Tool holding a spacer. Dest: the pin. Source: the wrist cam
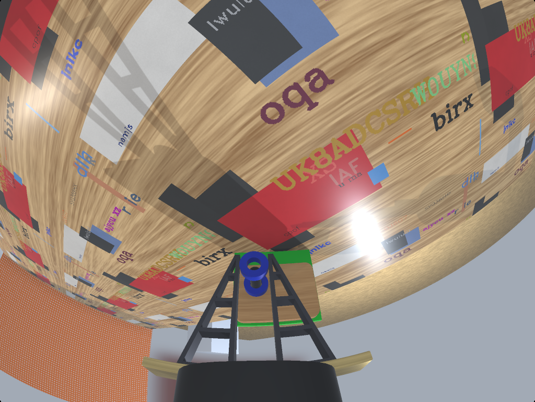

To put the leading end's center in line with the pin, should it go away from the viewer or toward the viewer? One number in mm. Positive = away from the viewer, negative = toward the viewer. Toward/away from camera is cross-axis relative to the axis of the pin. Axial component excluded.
-0.7
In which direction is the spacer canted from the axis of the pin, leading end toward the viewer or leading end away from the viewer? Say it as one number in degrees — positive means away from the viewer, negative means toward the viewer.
0
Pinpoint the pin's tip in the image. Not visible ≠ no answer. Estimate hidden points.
[254, 270]
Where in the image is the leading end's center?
[254, 268]
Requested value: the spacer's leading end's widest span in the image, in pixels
28
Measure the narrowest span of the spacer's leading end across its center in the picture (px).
25
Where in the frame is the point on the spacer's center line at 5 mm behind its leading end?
[254, 265]
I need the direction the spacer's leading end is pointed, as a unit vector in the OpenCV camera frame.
[-0.01, 0.71, 0.71]
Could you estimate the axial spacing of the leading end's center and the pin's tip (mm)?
4.0
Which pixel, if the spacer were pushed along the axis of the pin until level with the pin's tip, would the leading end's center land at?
[254, 270]
